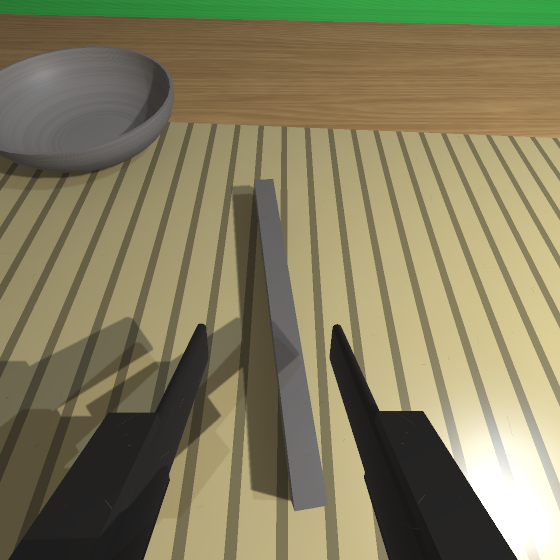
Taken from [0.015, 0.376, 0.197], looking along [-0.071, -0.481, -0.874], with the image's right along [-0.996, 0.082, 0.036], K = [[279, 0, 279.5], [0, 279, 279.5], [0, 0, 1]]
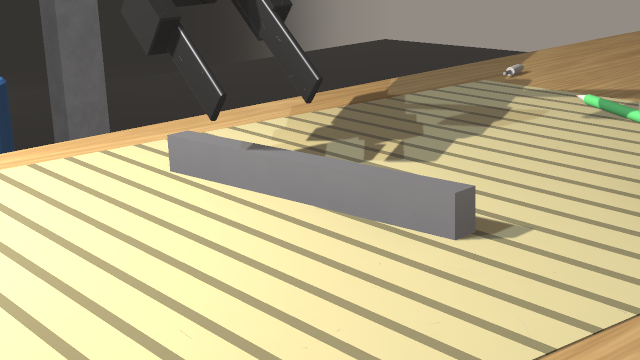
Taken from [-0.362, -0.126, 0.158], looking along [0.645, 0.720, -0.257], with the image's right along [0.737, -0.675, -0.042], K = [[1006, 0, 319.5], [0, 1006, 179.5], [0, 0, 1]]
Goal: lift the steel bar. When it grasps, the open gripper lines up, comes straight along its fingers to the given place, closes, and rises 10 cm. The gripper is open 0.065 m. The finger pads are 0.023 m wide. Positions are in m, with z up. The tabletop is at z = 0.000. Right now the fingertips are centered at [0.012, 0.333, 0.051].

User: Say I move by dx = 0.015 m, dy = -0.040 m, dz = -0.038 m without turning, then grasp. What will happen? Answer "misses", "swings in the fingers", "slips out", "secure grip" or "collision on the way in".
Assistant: collision on the way in

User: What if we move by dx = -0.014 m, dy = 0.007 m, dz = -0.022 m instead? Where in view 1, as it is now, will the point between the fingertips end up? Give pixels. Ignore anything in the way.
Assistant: [294, 362]

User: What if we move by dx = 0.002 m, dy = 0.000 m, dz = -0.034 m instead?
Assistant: [266, 357]

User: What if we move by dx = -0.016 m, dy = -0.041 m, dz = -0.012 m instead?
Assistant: [290, 282]

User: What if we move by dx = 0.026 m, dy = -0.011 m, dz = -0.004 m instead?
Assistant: [221, 327]

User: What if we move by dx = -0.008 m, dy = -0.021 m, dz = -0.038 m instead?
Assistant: [279, 327]

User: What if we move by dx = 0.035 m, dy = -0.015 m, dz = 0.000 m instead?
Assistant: [203, 319]

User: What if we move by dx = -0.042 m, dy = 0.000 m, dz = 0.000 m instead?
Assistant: [347, 336]
